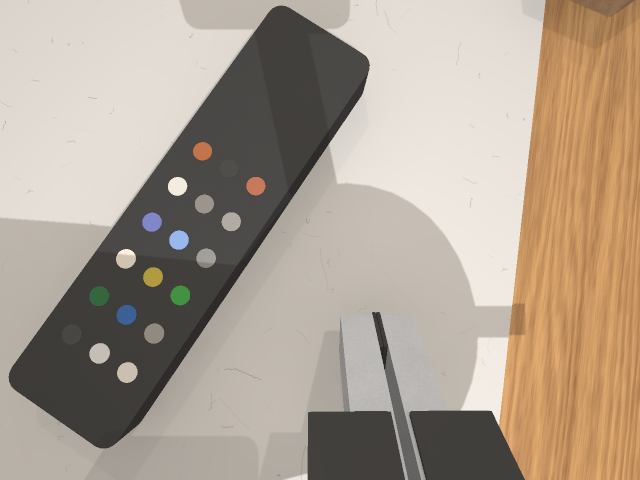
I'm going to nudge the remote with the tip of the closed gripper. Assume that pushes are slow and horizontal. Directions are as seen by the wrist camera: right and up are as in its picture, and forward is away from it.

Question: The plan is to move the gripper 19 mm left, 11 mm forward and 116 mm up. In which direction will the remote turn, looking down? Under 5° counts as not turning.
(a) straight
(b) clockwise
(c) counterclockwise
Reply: c

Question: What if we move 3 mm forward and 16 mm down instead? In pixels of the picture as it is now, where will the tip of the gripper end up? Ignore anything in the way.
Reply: (372, 371)
